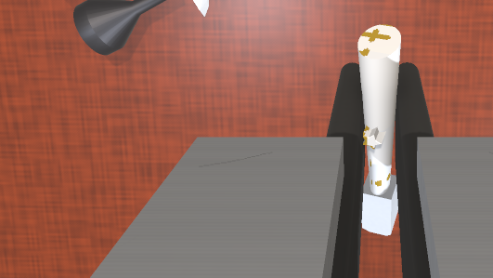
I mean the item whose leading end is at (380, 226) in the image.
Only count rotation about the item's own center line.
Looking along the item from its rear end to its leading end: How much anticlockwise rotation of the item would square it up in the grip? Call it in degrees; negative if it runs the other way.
+16
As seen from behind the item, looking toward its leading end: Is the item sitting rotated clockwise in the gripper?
yes
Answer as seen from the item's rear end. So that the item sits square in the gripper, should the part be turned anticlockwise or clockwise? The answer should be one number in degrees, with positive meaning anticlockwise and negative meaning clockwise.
+16
